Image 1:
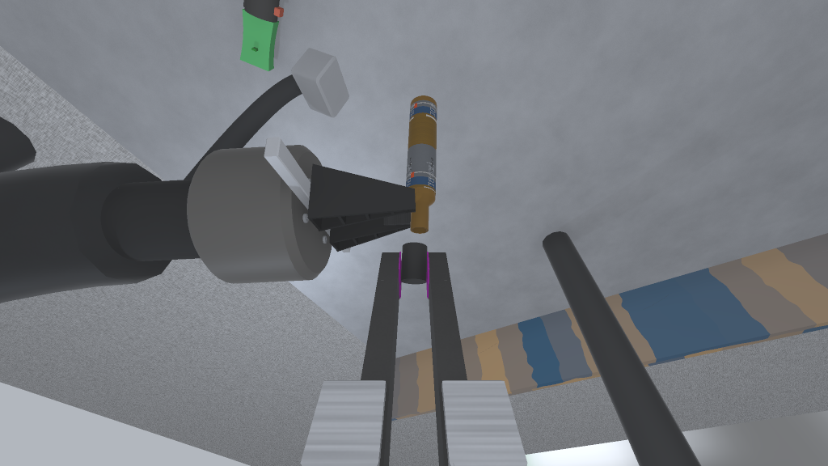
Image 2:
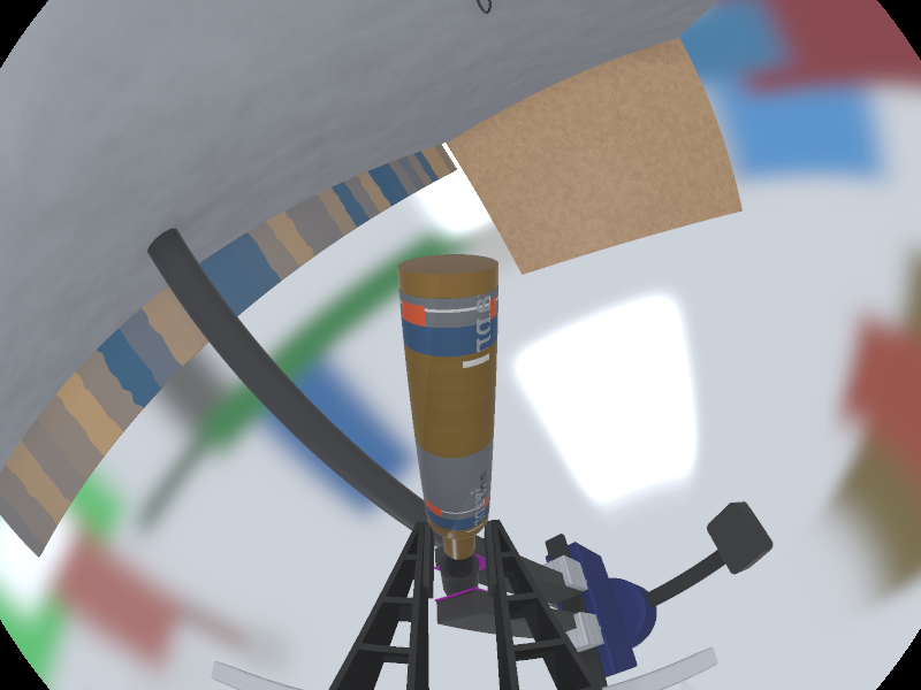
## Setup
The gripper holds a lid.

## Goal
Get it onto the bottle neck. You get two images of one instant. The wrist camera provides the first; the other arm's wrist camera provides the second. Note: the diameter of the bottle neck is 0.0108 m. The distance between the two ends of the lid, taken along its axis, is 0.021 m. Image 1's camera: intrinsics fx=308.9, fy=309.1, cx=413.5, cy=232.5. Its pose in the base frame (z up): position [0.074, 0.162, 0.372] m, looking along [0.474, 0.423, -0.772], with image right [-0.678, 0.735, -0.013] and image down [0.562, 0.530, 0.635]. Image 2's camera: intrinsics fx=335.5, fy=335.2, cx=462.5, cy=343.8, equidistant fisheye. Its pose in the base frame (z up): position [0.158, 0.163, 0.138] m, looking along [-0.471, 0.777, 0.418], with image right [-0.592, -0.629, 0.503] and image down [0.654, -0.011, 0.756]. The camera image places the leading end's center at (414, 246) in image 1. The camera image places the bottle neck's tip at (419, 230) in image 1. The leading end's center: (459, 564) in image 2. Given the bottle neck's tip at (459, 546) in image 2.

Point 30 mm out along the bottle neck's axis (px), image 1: (417, 281)
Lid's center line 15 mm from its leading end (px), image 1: (413, 271)
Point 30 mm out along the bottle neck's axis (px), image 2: (461, 580)
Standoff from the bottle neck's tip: 10 mm
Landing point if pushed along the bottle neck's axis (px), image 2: (458, 552)
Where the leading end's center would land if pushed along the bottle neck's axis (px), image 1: (415, 230)

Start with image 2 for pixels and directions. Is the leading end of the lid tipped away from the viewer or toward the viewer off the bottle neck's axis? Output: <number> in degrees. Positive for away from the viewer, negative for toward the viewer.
0.0

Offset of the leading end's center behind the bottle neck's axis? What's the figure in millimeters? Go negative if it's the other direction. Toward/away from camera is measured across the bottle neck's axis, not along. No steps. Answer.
-2

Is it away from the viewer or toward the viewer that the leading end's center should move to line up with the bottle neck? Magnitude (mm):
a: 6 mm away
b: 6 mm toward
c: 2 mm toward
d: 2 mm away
d
